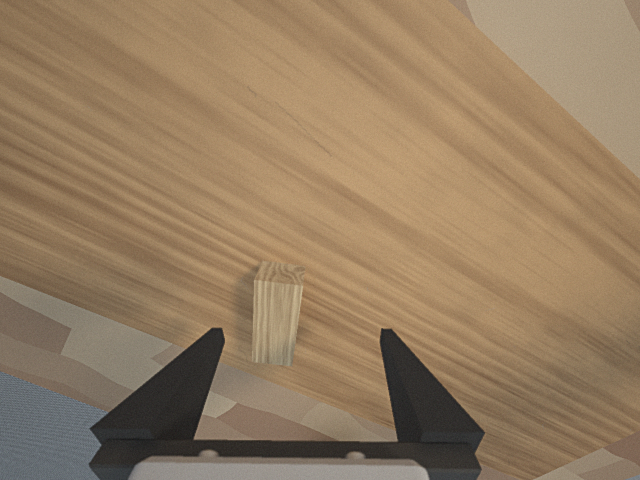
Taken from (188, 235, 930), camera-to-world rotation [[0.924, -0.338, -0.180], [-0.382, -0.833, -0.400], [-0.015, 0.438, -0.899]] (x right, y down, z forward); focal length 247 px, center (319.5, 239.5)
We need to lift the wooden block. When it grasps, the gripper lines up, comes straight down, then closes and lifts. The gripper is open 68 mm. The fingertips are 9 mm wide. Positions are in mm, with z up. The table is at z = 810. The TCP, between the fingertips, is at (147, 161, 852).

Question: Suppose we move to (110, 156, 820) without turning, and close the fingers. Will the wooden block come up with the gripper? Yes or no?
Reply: Yes

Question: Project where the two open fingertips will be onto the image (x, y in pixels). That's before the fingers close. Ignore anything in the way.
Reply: (192, 314) and (308, 315)

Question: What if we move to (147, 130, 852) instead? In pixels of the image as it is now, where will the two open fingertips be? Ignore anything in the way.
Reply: (257, 377) and (398, 378)

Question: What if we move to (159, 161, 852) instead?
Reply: (247, 326) and (407, 327)

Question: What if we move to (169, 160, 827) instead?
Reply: (277, 286) and (411, 286)

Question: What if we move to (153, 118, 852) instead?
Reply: (279, 388) and (416, 389)
